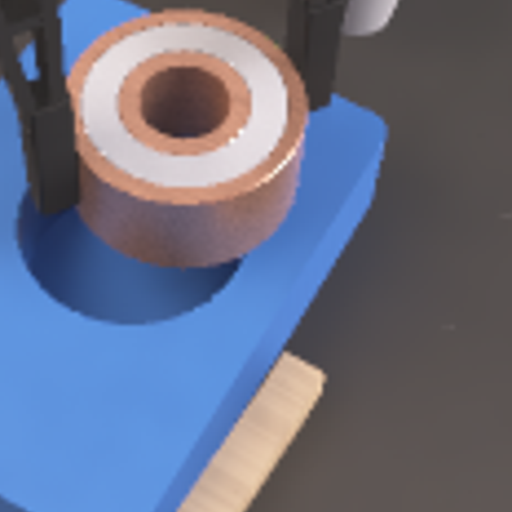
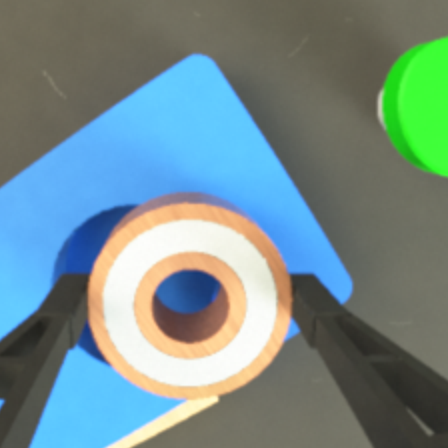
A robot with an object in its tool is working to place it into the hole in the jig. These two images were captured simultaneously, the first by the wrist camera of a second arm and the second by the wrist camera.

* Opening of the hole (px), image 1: [133, 222]
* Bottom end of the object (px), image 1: [182, 169]
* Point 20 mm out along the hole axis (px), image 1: [131, 165]
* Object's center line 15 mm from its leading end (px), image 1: [183, 125]
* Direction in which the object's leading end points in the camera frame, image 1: [0.00, 0.37, 0.93]
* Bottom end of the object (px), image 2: [187, 280]
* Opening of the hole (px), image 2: [137, 291]
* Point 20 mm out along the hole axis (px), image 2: [133, 314]
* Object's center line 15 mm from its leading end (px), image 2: [189, 297]
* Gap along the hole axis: 5 mm
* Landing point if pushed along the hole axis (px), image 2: [187, 276]
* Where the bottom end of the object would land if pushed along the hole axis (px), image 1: [182, 183]
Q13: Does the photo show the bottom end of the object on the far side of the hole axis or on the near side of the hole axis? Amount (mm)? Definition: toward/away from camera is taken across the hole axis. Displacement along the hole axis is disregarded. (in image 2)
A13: 5 mm to the near side
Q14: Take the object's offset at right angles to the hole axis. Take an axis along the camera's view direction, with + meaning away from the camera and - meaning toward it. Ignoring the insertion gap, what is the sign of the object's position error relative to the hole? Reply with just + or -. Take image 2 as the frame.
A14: -
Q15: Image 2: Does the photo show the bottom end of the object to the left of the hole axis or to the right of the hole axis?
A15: Right
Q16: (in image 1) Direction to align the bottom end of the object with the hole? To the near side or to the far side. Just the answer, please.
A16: Near side
